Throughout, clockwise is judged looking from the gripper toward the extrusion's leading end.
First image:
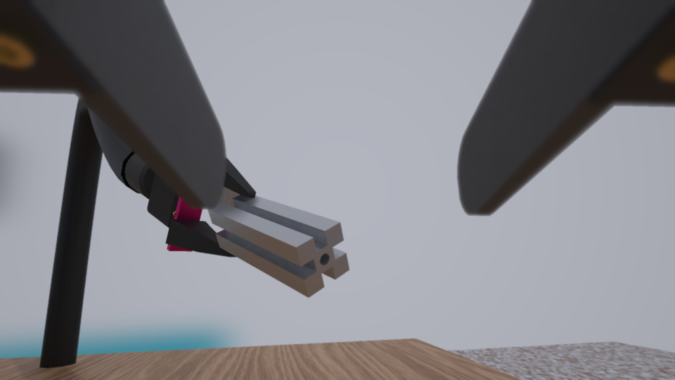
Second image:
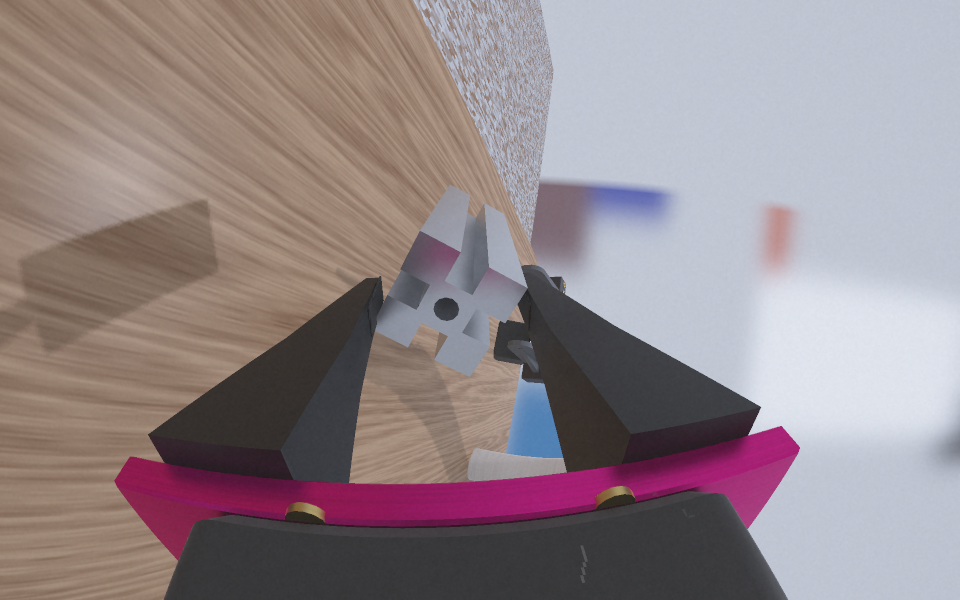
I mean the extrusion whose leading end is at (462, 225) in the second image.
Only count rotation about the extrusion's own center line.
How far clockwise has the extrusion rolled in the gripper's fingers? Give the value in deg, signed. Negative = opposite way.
29.5

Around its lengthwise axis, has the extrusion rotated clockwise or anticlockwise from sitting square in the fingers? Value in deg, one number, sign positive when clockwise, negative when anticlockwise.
29.5

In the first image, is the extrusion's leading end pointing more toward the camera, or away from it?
Toward
